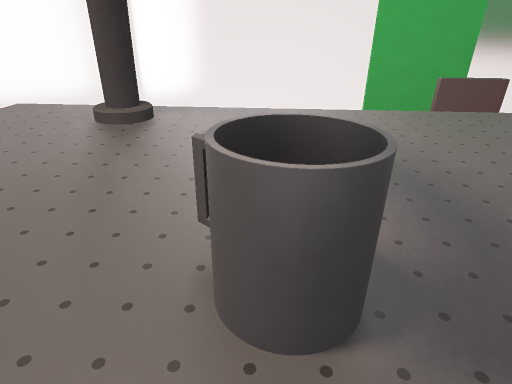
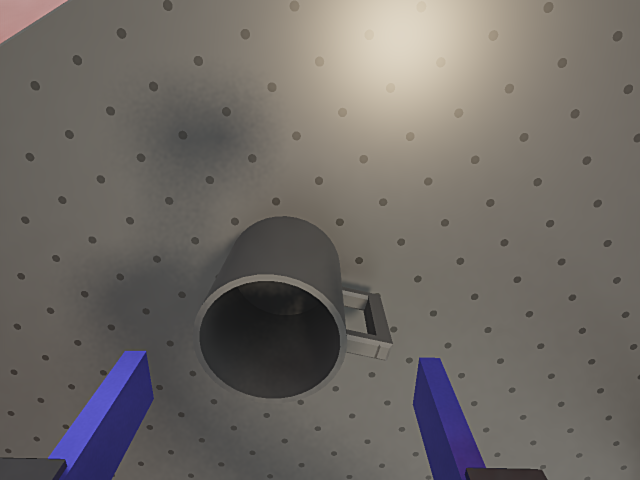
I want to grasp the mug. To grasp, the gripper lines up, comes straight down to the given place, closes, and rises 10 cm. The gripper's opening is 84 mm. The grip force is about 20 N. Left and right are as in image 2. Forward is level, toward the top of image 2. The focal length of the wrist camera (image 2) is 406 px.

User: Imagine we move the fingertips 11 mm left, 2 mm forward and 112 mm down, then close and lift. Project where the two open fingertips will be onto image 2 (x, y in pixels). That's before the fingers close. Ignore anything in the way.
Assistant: (208, 238) and (355, 242)

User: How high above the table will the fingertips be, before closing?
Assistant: 52 mm

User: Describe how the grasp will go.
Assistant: It slips out as the fingers close.
